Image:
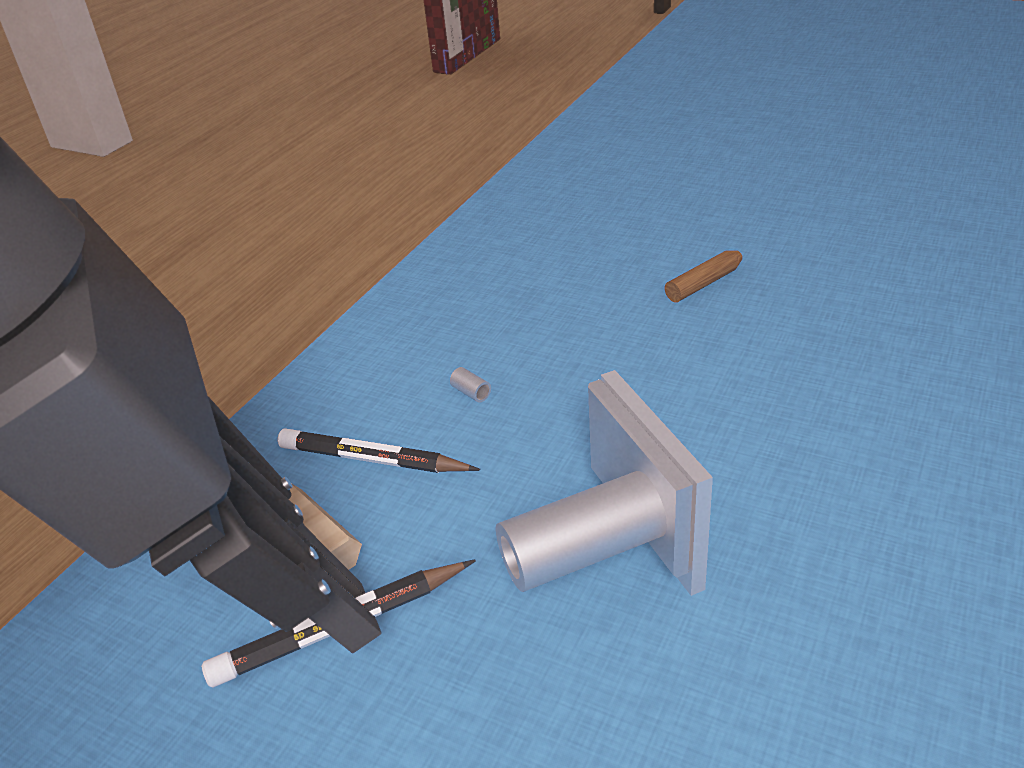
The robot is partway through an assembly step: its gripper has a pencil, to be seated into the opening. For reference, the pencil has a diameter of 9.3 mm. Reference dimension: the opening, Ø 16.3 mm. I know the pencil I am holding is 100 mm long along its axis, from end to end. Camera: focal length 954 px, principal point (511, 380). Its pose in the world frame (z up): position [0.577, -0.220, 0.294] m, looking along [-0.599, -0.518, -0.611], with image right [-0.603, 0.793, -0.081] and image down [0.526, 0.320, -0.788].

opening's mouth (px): (510, 557)
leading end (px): (475, 560)
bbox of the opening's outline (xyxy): [500, 536, 519, 579]
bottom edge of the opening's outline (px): (518, 579)
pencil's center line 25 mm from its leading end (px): (411, 587)
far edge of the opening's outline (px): (505, 559)
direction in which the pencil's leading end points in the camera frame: [0.90, -0.34, 0.26]
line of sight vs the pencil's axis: 80.9 degrees
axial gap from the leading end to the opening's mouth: 10.4 mm
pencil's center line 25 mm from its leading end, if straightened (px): (411, 585)
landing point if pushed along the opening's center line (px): (501, 550)
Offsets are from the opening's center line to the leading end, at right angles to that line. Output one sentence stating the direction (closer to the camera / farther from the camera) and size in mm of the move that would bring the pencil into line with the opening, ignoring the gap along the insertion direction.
Move it 9.7 mm closer to the camera.
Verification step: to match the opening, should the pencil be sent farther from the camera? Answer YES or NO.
NO
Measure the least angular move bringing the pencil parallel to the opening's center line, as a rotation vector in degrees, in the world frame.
[-1, -2, -1]
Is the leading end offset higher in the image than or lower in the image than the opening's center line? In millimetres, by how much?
3.5 mm higher
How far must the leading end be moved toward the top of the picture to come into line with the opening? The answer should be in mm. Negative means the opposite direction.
-3.5
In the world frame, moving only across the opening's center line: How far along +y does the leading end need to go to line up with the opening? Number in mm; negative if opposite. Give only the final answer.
7.9
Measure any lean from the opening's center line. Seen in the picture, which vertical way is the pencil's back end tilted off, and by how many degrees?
Down, 2.0°
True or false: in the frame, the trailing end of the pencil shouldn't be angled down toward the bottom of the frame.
True
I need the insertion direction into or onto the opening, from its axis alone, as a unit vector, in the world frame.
[-0.87, 0.49, 0.00]
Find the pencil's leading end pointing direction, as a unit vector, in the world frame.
[-0.88, 0.47, 0.04]
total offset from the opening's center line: 10.3 mm
